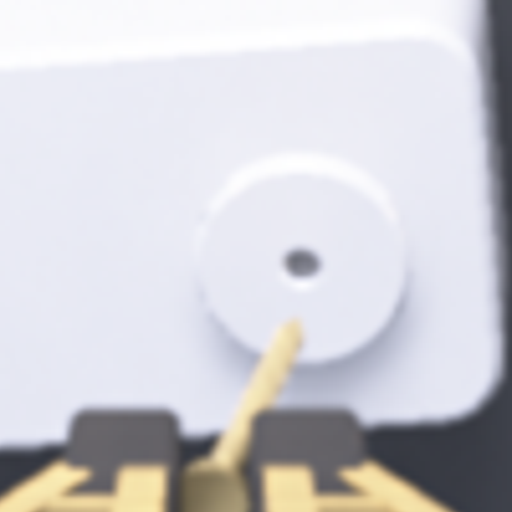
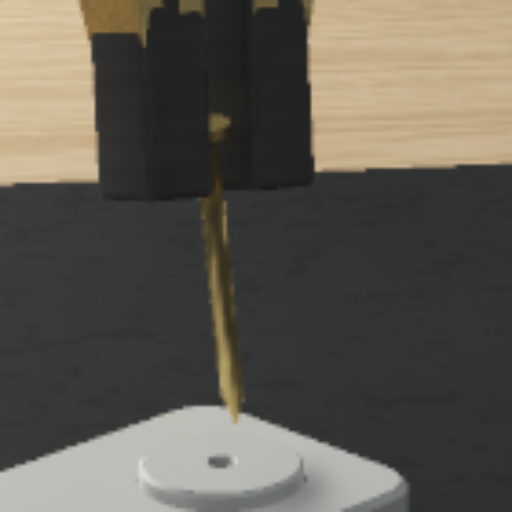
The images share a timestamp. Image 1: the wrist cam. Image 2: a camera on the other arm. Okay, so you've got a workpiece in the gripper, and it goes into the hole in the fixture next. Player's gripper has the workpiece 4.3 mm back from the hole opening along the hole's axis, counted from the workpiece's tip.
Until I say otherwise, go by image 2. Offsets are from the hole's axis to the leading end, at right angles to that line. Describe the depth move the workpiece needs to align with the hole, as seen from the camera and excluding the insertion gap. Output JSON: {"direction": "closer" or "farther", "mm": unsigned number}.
{"direction": "farther", "mm": 2}

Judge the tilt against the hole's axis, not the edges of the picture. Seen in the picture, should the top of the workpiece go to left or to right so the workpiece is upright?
right

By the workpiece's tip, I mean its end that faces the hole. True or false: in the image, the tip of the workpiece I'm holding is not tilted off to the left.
True

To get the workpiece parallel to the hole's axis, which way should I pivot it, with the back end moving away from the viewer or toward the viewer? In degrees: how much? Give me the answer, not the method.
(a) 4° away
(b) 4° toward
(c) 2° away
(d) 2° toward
a

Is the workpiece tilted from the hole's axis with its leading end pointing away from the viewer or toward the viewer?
Away

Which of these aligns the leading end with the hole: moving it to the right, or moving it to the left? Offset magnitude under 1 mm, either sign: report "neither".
Left
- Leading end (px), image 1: (299,318)
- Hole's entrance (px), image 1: (301,267)
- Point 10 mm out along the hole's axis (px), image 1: (289,321)
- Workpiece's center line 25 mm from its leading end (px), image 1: (224,472)
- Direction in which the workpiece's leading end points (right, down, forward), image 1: [0.21, -0.44, 0.87]
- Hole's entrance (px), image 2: (221,461)
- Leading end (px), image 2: (235,423)
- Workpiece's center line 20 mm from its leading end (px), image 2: (214,220)
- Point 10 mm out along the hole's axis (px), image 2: (219,359)
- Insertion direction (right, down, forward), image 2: [0.02, 0.96, 0.28]
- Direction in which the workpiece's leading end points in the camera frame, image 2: [0.10, 0.94, 0.34]
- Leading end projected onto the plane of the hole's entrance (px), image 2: (236,467)
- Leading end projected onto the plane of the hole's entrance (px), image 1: (303,294)

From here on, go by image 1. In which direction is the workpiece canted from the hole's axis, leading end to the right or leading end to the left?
Right

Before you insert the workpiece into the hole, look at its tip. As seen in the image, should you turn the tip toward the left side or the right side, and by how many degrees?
The left side, 6 degrees
